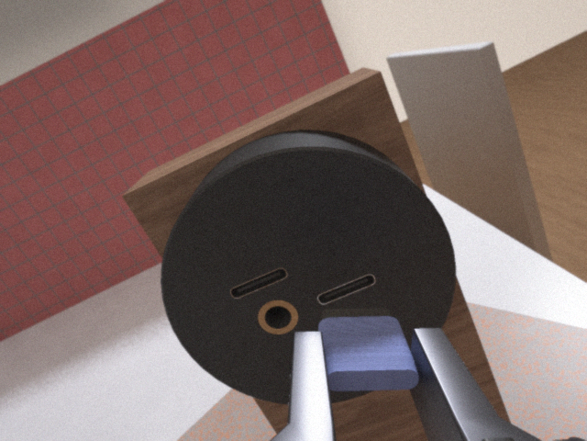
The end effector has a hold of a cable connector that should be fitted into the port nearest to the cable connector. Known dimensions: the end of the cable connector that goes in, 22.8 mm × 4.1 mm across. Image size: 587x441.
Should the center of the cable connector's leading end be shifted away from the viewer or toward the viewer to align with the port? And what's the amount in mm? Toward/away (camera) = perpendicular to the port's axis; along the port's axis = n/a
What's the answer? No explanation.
away, 2.8 mm
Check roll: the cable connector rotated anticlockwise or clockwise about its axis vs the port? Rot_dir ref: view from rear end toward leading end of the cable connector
clockwise
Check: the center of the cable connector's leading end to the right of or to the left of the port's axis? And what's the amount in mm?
right, 1.0 mm
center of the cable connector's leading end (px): (355, 313)
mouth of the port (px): (346, 289)
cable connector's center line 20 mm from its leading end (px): (365, 351)
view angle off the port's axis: 32°
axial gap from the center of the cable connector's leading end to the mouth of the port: 20.7 mm
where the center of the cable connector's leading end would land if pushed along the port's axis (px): (347, 282)
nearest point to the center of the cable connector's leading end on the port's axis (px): (354, 320)
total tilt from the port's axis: 0°
